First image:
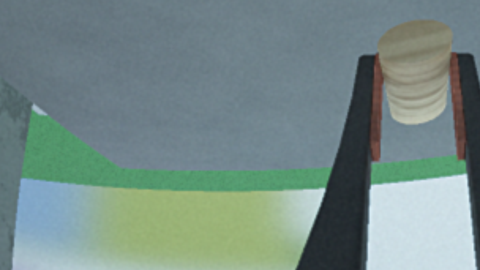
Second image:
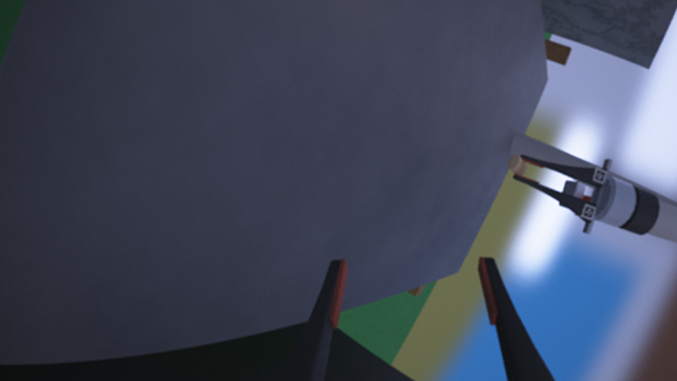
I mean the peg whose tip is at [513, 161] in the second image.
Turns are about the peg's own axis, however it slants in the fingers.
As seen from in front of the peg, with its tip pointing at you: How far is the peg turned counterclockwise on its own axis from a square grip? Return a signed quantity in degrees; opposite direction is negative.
-13
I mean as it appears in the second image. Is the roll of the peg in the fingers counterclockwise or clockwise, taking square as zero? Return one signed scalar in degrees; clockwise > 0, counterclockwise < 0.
13
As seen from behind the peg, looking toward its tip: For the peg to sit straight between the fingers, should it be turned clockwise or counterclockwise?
Clockwise
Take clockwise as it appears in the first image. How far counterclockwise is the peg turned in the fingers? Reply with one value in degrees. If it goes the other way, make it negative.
13
